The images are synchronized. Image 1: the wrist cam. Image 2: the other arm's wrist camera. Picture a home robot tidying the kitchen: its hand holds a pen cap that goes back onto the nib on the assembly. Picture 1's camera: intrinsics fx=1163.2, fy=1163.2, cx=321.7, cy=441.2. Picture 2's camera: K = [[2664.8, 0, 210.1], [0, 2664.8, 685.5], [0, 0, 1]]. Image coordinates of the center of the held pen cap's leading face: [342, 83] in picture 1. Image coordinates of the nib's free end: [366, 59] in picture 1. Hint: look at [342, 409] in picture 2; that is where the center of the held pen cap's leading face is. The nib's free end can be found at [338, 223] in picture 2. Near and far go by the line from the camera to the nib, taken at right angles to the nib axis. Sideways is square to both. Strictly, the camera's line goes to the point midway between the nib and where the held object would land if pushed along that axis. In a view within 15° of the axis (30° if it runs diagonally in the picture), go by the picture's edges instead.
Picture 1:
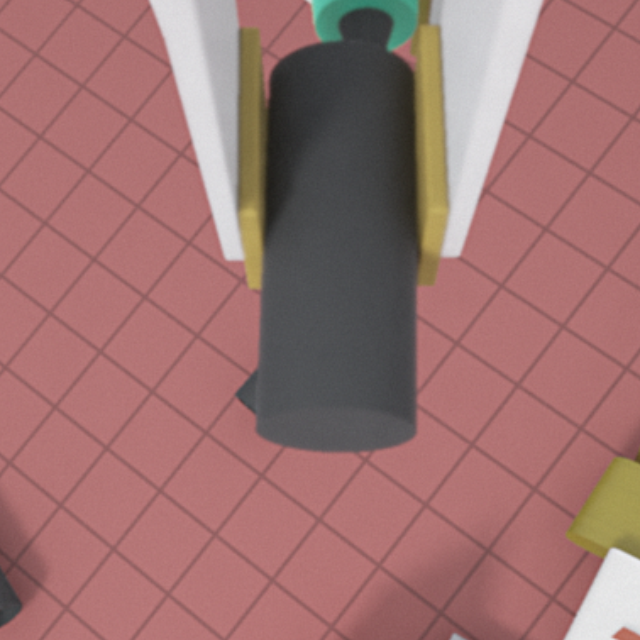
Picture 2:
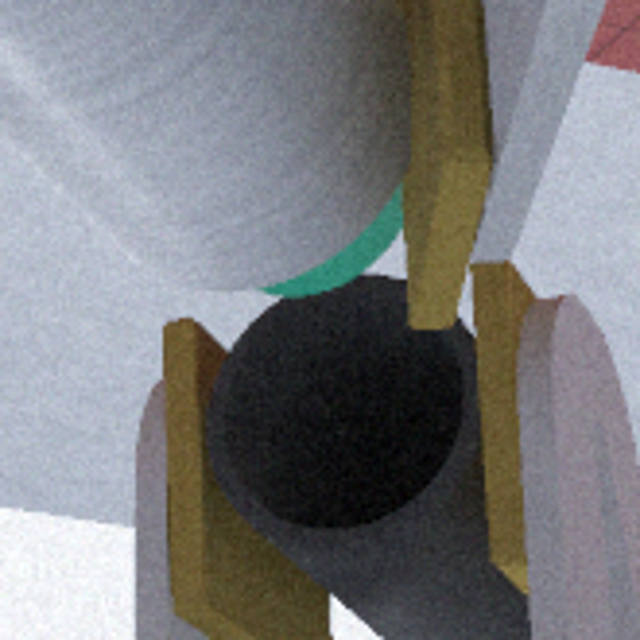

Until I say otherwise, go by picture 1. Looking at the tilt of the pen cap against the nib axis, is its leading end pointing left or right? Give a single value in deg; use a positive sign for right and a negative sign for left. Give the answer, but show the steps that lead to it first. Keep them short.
Leading end at [342, 83]
30 mm back along its center line: [338, 318]
If it were straight, that would be at [347, 317]
The difference has a component of 9.1 px left
At about 8.94 px/mm, that's 9.1 / 8.94 = 1.0 mm
Its back end leans asin(1.0 / 30) = 2° that way, so its leading end points right
Answer: 2

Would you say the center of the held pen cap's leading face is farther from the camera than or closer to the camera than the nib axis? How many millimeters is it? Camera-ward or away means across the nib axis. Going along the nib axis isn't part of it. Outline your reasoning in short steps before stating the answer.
Picture 1: leading end at [342, 83], nib at [366, 59]
Picture 2: leading end at [342, 409], nib at [338, 223]
Let g be the gap along the axis, d the offset away from picture 1's camera, and s the offset to the right in picture 1
s ≈ -3.0 mm
In picture 1 it looks 2.5 mm out along the axis: 0.83 g + 0.56 d + 0.01 s = 2.5
In picture 2 it looks 8.5 mm out along the axis: 0.52 g - 0.7 d + 0.49 s = 8.5
Solving: g = 8.4 mm, d = -8.0 mm
Answer: 8.0 mm closer
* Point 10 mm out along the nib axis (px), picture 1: [368, 129]
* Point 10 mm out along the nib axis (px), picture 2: [395, 288]
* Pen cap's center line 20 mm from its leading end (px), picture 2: [434, 509]
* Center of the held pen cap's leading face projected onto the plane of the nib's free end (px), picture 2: [291, 359]
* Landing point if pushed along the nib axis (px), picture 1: [341, 22]

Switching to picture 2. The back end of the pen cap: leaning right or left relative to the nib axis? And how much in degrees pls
1 degree left

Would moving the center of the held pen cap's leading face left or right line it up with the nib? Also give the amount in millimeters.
7.2 mm right

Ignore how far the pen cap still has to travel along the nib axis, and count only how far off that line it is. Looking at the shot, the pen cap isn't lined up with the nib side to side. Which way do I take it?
Right
